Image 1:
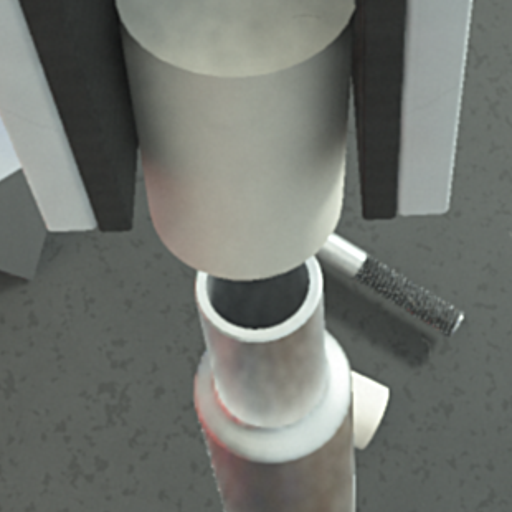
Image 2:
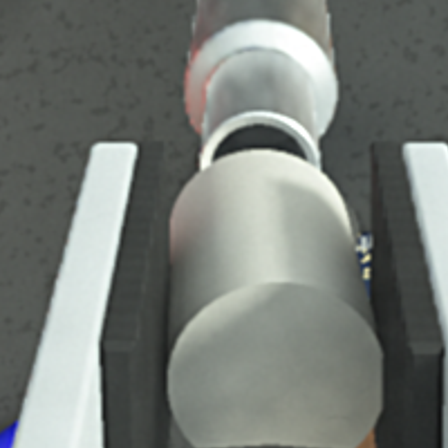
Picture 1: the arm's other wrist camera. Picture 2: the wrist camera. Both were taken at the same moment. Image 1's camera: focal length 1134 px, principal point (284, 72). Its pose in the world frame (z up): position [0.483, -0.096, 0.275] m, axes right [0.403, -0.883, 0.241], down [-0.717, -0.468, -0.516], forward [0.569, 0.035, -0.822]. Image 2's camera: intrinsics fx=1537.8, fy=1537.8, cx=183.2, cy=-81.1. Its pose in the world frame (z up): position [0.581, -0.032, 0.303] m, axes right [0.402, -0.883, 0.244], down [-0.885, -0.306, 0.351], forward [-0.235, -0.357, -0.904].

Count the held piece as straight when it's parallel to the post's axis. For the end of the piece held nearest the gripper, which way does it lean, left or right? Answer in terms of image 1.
right
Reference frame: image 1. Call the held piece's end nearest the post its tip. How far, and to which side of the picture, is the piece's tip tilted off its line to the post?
3° to the left
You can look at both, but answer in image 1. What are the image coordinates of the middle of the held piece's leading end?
(245, 196)
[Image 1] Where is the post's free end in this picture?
(257, 282)
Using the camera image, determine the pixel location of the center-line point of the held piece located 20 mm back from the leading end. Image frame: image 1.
(238, 34)
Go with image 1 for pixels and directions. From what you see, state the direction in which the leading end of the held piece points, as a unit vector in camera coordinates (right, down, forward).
[0.00, 0.64, 0.77]
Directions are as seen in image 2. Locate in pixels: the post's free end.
(259, 170)
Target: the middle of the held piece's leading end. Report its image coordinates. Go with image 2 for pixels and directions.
(258, 233)
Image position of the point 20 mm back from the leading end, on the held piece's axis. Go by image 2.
(272, 347)
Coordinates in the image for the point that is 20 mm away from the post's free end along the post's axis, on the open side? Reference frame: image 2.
(258, 263)
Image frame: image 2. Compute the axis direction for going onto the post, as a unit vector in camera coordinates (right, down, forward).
[0.05, -0.23, 0.97]
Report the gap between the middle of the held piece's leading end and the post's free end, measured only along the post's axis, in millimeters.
14.1 mm
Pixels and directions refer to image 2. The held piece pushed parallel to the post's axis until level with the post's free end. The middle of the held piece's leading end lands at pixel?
(259, 170)
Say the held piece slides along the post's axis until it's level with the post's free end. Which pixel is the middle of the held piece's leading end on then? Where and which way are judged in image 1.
(258, 282)
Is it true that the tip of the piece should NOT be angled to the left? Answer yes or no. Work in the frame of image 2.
yes
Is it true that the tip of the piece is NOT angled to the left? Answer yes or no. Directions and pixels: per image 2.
no
